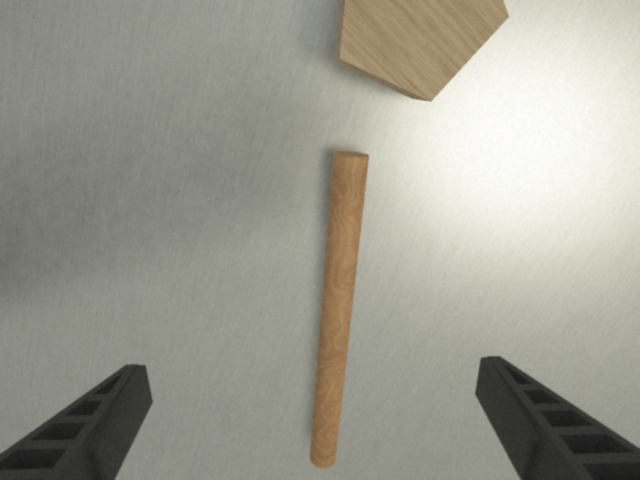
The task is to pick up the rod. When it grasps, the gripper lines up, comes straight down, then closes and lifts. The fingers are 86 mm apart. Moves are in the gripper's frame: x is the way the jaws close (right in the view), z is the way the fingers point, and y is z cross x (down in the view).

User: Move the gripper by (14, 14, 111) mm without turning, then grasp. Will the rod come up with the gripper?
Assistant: No

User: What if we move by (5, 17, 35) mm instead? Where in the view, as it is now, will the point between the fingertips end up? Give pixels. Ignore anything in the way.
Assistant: (327, 351)

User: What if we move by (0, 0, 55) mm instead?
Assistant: (313, 283)

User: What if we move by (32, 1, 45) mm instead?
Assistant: (399, 297)

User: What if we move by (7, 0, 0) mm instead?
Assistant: (340, 378)

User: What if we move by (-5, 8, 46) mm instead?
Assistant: (300, 314)

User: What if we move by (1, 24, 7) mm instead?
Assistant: (320, 429)

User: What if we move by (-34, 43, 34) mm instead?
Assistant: (226, 413)

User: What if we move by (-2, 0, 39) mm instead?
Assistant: (307, 304)
